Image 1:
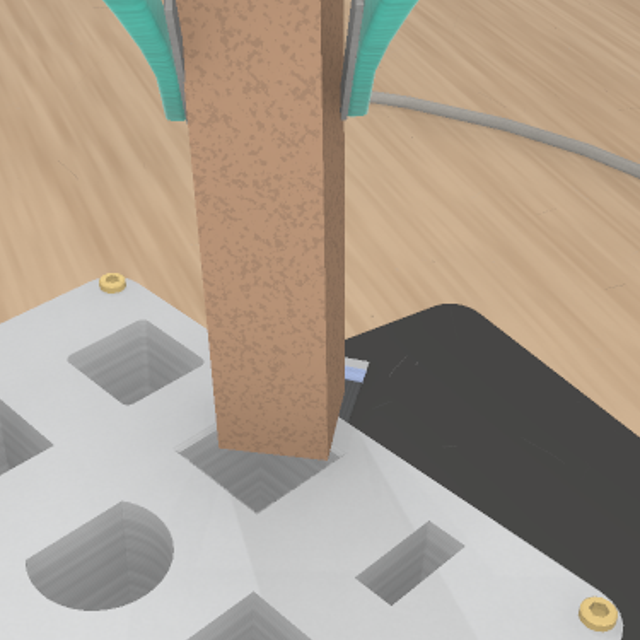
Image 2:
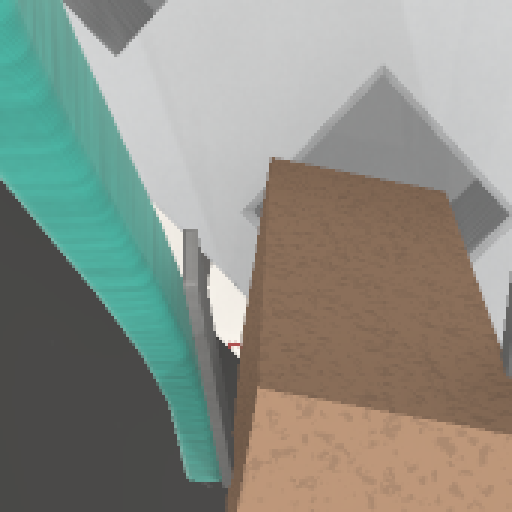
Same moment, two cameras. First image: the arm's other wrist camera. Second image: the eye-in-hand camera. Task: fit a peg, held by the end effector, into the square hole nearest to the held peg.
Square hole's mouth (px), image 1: (259, 451)
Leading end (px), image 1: (283, 417)
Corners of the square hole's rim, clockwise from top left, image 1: (179, 448), (261, 399), (340, 453), (257, 509)
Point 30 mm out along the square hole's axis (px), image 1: (261, 330)
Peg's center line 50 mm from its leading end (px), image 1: (273, 202)
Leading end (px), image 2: (342, 263)
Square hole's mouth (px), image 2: (381, 214)
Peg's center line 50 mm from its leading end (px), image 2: (352, 371)
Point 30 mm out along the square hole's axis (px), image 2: (375, 270)
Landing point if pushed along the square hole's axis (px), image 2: (343, 255)
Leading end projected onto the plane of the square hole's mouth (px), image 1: (283, 434)
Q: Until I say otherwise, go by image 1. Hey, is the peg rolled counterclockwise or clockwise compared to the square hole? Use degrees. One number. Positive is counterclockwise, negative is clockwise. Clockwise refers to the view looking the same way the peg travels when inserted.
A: 34.4
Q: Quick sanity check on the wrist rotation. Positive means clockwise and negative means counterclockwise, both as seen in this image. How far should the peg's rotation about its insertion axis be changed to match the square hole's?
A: 34.4°
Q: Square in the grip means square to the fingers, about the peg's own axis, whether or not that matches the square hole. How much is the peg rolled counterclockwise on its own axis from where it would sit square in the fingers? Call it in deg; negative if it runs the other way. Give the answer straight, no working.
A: -12.5
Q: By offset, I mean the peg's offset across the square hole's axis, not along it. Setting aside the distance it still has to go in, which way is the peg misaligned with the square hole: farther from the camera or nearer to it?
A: Farther
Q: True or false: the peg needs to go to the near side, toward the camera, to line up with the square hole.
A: True
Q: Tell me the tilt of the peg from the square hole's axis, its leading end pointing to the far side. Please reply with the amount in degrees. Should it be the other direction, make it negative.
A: 0.6
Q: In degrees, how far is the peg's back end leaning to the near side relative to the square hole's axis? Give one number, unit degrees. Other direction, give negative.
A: 0.6
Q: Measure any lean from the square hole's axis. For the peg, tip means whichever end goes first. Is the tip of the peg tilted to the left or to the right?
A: The tip is tilted to the right.
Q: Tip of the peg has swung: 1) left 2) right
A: 2
